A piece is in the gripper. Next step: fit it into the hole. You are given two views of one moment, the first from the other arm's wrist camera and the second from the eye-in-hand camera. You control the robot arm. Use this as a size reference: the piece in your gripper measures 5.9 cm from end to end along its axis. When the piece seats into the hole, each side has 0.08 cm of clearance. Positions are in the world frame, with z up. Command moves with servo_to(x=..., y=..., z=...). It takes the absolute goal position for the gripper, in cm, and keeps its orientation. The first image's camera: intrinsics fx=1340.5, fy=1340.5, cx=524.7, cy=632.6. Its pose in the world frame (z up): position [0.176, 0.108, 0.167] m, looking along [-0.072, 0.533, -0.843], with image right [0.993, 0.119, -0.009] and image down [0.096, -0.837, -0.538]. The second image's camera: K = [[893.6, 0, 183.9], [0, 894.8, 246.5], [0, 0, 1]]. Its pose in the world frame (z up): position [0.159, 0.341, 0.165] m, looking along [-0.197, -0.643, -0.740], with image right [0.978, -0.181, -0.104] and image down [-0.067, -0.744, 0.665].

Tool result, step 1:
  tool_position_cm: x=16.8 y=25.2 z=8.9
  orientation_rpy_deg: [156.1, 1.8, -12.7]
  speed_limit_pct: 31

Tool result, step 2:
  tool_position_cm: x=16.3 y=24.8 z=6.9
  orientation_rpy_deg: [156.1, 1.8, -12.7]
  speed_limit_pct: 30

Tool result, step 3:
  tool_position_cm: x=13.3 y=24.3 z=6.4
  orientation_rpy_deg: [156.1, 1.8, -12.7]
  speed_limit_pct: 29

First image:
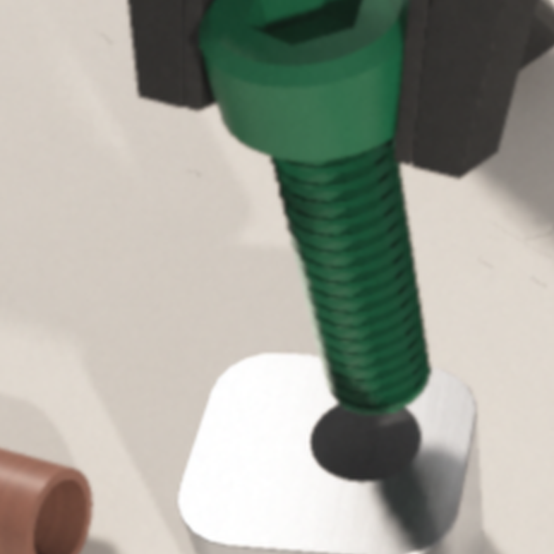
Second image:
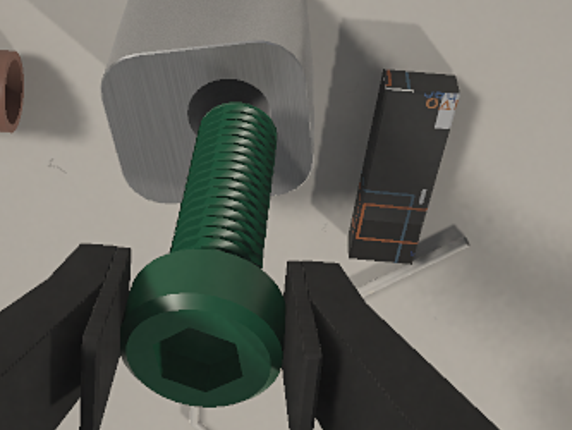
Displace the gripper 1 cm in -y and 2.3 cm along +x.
servo_to(x=15.6, y=23.3, z=6.4)
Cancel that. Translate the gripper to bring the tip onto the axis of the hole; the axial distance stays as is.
servo_to(x=13.0, y=24.1, z=6.4)
